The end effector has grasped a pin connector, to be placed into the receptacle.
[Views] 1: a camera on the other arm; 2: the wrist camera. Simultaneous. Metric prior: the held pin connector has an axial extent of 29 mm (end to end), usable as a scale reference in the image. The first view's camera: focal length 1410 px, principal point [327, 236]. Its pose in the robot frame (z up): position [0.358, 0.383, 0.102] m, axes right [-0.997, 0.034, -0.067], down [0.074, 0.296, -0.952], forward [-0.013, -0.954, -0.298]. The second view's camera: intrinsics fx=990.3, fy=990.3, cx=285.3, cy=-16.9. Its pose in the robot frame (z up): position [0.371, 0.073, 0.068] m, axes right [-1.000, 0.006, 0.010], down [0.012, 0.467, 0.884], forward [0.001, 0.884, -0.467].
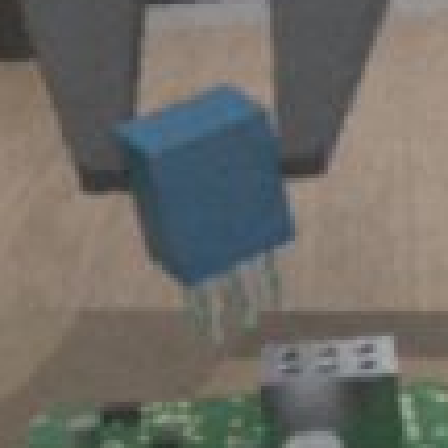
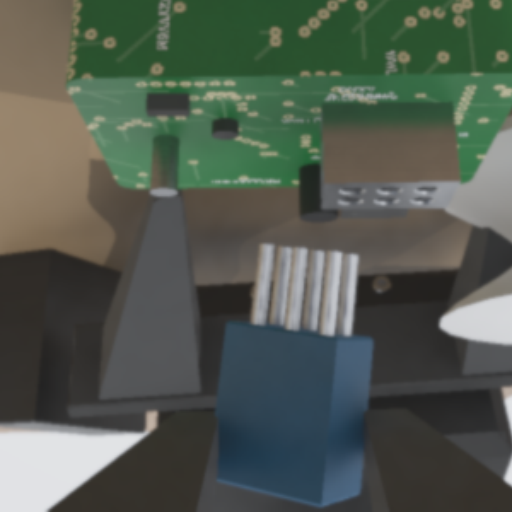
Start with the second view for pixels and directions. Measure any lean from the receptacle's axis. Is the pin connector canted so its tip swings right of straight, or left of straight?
Right
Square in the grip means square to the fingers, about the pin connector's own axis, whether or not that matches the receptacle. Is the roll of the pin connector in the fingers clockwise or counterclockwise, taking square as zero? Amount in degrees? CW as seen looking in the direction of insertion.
Counterclockwise, 28°
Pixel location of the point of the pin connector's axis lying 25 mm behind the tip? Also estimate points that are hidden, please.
[287, 449]
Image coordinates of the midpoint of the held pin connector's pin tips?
[308, 249]
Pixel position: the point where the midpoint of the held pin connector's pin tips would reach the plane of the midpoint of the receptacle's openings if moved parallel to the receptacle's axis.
[307, 197]
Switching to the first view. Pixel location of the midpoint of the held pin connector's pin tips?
[240, 315]
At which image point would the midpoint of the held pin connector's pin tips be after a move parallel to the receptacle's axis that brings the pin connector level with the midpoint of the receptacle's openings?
[244, 365]
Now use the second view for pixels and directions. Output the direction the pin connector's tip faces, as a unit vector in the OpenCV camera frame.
[0.11, -0.95, 0.27]
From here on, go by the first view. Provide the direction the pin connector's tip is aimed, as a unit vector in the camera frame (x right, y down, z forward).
[0.18, 0.86, 0.48]
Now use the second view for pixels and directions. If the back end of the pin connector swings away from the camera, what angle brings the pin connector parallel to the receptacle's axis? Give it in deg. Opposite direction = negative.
-11
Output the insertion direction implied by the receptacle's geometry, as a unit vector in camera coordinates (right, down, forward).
[-0.01, -0.88, 0.47]
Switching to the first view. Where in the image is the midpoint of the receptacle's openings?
[327, 359]
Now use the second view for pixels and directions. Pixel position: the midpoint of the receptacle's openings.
[388, 196]
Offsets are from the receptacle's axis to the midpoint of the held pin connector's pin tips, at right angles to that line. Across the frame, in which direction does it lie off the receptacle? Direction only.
left
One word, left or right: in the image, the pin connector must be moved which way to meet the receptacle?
right
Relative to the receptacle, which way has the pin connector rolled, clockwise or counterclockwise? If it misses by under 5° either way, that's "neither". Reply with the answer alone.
Counterclockwise
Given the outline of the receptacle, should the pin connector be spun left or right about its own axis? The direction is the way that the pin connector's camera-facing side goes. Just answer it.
Right
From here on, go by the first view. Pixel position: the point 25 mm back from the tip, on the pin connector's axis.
[196, 147]
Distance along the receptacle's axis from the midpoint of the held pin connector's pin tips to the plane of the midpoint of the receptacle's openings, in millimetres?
7 mm
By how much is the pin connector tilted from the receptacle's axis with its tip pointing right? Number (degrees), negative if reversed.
8
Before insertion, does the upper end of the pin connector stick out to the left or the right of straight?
left
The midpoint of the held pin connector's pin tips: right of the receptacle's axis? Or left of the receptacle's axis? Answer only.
Left
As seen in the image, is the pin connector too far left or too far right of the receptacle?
Too far left
